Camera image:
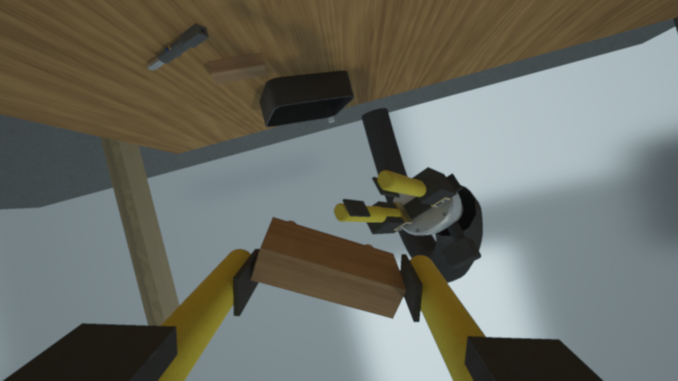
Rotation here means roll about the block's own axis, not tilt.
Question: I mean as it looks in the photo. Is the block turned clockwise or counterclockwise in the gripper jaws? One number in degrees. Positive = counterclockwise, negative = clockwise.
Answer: -17

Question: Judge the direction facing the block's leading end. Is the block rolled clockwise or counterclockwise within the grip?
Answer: Counterclockwise

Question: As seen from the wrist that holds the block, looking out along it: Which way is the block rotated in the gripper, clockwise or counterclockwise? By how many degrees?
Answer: Clockwise, 17°
